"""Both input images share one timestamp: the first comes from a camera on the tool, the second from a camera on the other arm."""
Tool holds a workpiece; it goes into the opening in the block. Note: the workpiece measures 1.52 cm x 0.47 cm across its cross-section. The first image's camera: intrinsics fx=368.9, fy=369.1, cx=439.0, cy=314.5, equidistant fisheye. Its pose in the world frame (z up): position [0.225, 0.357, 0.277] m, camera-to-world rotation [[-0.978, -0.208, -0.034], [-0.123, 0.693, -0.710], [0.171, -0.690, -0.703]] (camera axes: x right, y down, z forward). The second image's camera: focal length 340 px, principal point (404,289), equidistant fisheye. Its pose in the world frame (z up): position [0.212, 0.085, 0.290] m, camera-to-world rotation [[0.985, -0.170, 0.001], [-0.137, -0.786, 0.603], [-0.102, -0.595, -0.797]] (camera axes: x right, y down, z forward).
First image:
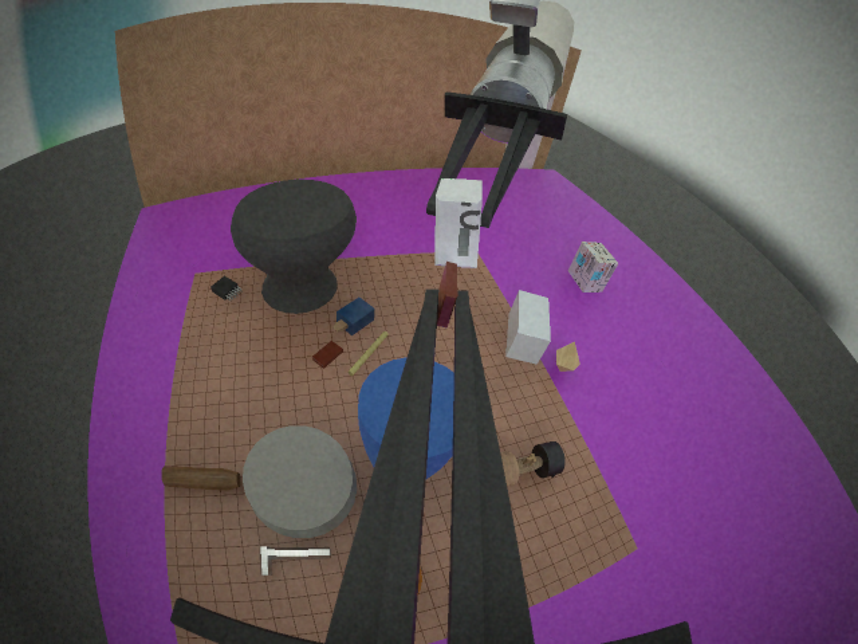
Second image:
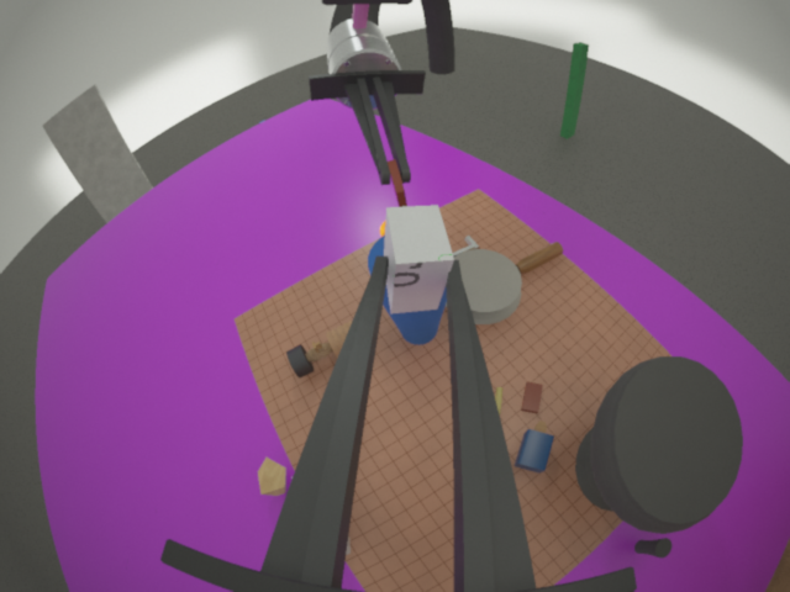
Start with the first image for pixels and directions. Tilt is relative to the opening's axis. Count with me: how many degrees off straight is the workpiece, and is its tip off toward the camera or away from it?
3 degrees, away from the camera.
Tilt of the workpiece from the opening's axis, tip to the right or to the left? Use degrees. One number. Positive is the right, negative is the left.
-3
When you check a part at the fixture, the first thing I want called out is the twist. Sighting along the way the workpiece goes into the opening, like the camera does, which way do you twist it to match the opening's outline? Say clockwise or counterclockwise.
counterclockwise
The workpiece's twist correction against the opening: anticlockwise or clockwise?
The twist correction is anticlockwise.
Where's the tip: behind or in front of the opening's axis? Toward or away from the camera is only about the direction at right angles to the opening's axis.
Behind
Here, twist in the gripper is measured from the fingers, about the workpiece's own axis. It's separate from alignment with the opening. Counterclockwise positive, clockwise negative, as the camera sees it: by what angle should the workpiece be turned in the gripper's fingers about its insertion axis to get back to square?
12°
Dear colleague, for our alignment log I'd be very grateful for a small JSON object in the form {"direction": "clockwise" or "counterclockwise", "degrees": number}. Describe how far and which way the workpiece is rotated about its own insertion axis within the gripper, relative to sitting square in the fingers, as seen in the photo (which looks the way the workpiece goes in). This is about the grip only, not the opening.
{"direction": "clockwise", "degrees": 12}
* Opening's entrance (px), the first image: (463,242)
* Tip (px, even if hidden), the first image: (447,276)
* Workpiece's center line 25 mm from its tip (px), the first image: (446,309)
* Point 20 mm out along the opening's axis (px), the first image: (461,262)
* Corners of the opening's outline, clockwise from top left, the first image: (459,227), (470,228), (468,256), (457,255)
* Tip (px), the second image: (402,201)
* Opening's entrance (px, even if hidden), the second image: (399,238)
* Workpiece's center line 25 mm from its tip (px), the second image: (393,171)
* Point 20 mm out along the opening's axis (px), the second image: (394,209)
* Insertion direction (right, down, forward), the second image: [0.15, 0.85, -0.51]
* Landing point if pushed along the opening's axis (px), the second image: (411,241)
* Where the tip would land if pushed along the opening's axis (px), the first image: (452,246)
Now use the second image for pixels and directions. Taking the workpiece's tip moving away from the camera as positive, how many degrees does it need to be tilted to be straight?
-3°
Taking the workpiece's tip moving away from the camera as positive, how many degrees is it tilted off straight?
3°
